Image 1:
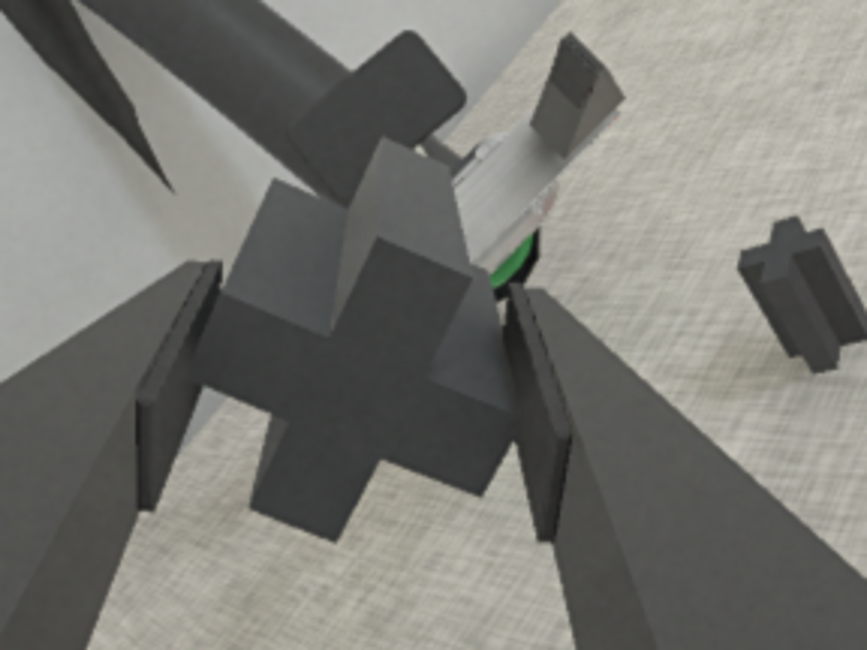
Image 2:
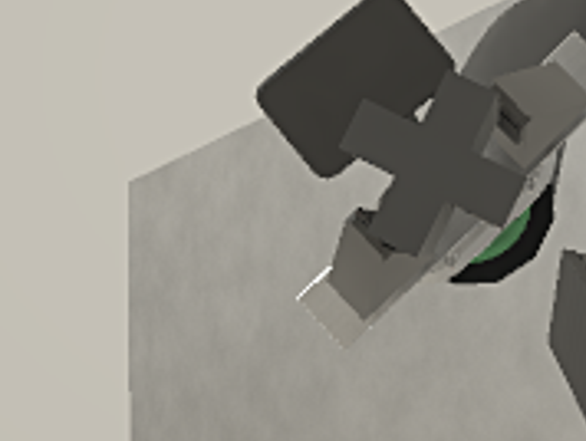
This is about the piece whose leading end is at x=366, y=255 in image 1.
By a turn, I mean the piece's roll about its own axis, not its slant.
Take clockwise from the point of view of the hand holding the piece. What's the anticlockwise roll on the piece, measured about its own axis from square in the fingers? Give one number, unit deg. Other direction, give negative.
-20
